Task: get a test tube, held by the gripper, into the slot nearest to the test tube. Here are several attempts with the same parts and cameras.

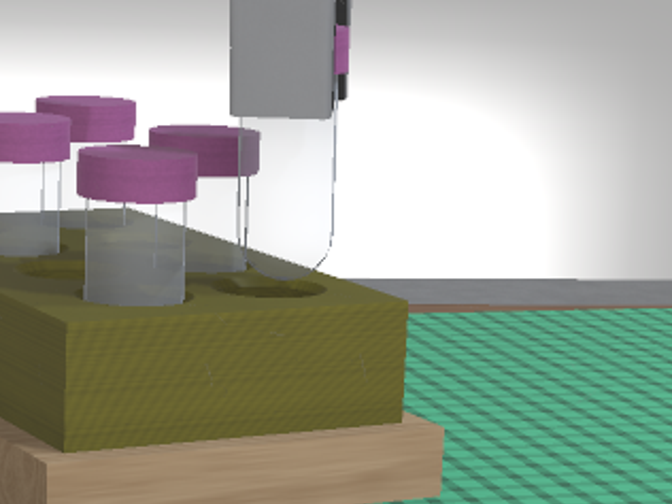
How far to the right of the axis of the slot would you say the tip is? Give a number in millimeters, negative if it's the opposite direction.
3.7

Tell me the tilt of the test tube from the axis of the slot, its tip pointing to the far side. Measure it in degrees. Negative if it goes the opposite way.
0.8
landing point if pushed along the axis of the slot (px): (283, 287)
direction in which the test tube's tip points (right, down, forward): [-0.02, 0.97, 0.25]

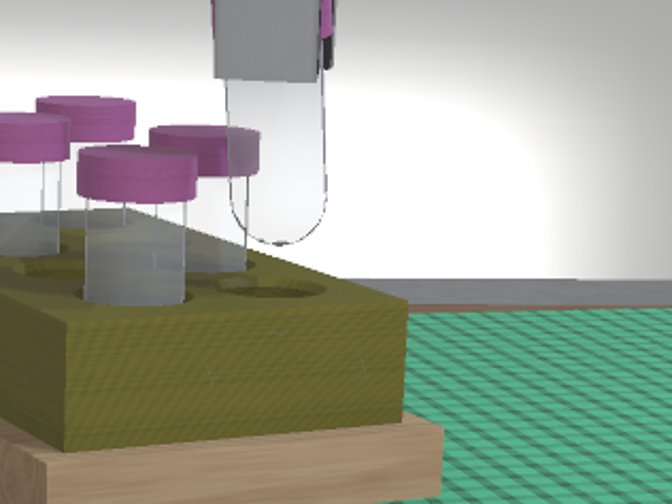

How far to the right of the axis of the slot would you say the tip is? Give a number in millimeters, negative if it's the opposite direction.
2.5

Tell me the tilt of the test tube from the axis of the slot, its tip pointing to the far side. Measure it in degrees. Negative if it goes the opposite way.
5.2
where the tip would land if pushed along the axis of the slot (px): (278, 288)
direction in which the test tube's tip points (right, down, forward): [0.05, 0.95, 0.32]

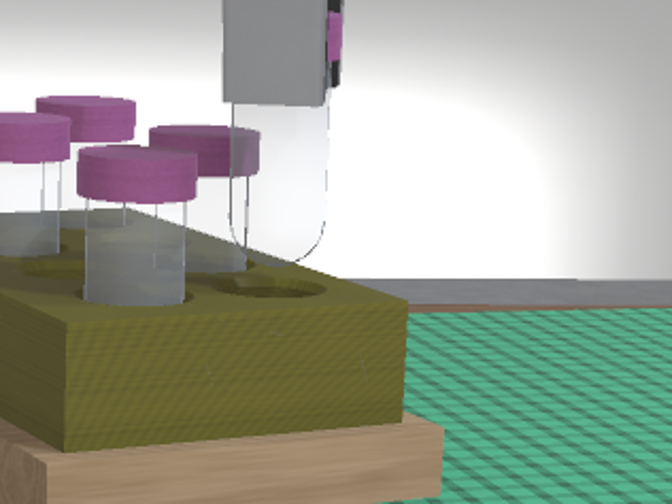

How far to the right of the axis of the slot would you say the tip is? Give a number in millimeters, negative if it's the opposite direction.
1.7

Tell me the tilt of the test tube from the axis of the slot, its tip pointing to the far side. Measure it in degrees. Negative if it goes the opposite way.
1.4
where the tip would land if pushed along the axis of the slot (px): (275, 286)
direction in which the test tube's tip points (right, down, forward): [-0.02, 0.96, 0.26]

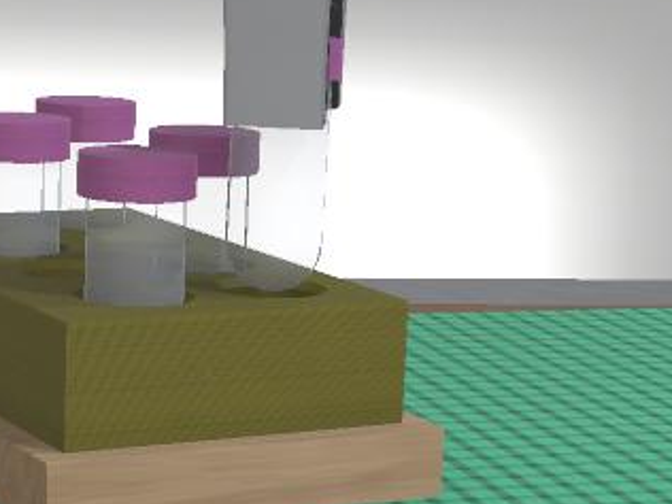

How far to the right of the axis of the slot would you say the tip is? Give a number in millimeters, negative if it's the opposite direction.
0.8

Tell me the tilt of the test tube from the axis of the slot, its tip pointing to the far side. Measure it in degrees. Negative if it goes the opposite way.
-5.2
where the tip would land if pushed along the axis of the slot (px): (271, 291)
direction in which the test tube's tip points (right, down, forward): [-0.05, 0.99, 0.15]

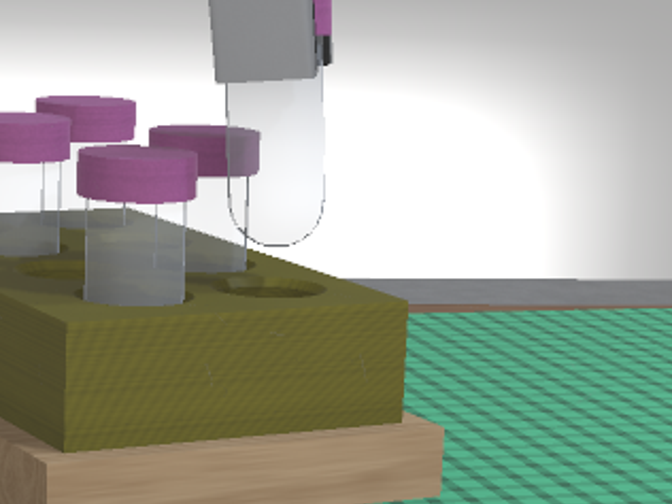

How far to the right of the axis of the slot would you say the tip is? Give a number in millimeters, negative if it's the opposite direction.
1.9

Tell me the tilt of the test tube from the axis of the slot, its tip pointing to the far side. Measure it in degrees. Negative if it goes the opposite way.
-3.4
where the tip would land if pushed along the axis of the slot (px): (276, 287)
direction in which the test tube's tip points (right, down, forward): [0.03, 0.98, 0.18]

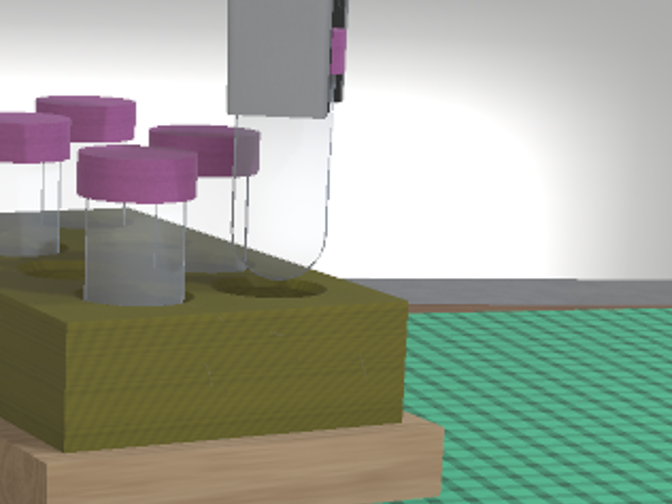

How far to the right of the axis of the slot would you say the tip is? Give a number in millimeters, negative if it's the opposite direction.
2.0

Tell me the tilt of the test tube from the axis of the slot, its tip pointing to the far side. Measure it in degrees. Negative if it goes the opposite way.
-1.0
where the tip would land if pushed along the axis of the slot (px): (276, 285)
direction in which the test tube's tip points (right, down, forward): [-0.04, 0.97, 0.22]

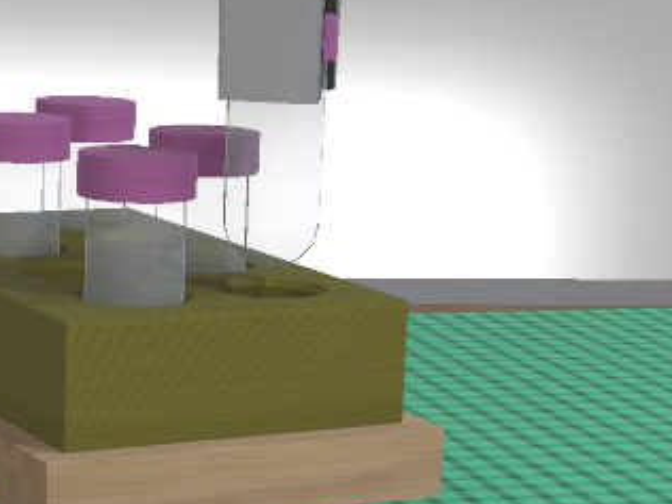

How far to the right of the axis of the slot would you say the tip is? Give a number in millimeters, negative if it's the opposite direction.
0.1

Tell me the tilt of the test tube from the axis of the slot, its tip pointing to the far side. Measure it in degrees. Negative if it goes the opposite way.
-0.2
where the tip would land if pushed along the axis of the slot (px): (268, 287)
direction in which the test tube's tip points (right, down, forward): [-0.03, 0.97, 0.23]

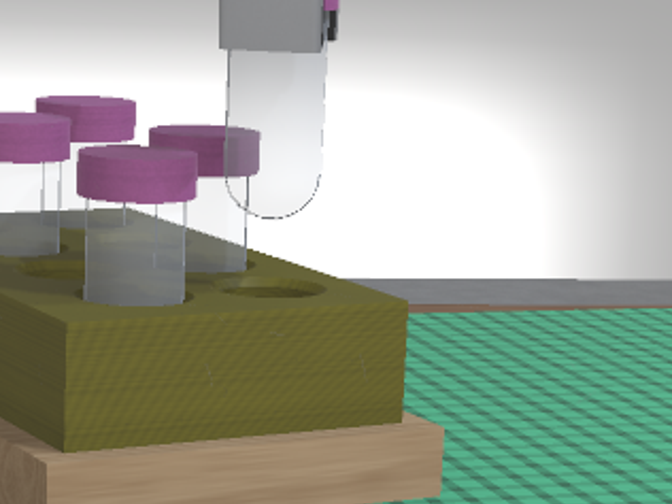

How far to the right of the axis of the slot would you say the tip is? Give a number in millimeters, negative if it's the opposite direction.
0.0

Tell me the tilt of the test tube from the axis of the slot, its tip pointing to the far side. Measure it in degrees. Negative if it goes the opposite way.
0.0
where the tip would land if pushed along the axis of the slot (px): (268, 287)
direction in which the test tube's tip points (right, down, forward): [-0.03, 0.97, 0.24]
